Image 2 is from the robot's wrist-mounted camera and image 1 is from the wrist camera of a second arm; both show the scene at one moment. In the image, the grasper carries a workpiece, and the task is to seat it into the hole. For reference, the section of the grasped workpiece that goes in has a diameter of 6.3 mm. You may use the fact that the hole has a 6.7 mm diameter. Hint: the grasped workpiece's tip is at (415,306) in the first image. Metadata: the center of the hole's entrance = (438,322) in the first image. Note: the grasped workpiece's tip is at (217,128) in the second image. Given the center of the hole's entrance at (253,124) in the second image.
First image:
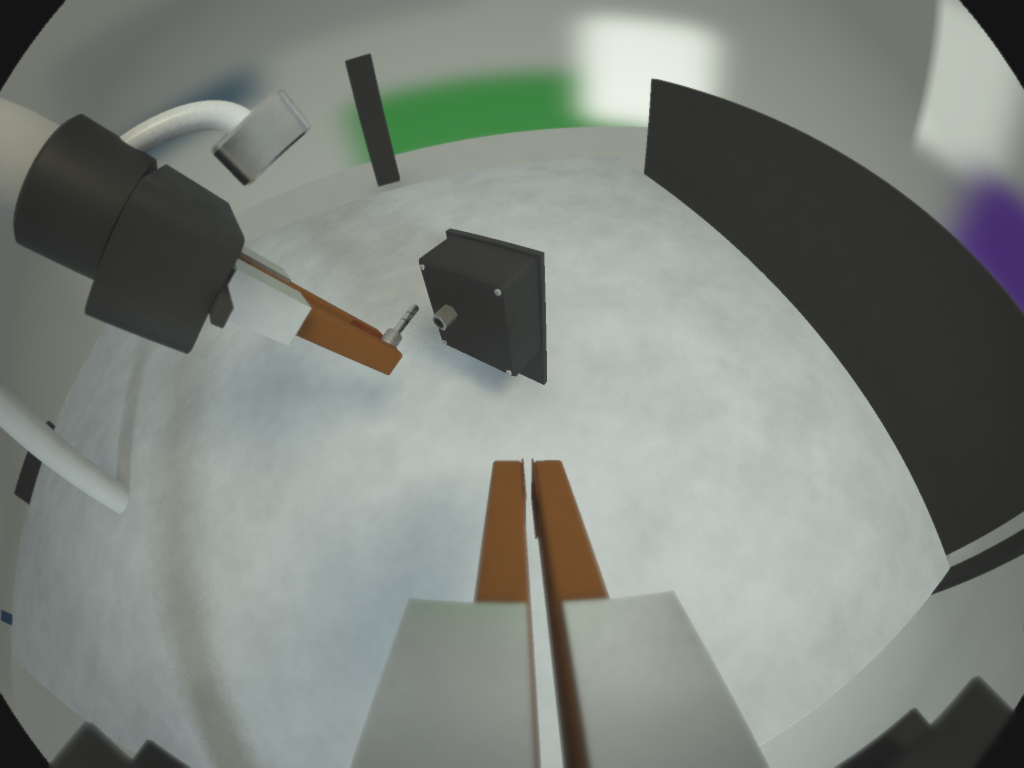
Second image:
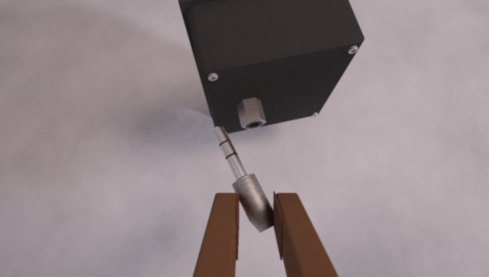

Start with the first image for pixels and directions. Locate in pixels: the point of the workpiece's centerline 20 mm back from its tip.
(401,324)
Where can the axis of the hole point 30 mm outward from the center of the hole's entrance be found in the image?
(410,349)
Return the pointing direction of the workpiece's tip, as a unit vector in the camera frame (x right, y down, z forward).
[0.34, -0.77, 0.54]
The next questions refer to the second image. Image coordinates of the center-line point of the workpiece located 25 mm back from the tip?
(238,170)
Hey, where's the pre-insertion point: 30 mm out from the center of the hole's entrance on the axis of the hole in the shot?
(267,177)
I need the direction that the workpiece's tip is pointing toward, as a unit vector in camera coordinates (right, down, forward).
[-0.45, -0.85, 0.29]
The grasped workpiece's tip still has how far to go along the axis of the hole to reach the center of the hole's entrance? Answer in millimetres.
1 mm
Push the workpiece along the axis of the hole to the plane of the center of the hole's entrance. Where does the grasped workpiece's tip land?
(217,126)
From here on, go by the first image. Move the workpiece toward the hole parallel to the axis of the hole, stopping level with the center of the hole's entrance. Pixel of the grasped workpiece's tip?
(416,306)
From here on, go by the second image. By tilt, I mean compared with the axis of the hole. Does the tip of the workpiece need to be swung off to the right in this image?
Yes.
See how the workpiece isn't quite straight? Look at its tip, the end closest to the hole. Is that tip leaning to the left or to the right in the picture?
Left
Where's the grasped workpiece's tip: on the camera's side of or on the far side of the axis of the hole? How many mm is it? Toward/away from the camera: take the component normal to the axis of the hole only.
camera's side, 10 mm
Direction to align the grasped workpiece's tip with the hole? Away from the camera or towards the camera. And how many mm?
away, 10 mm
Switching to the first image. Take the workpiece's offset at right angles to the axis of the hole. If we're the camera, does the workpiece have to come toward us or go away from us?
toward us
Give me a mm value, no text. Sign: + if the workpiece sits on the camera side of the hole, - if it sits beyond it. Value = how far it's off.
-8
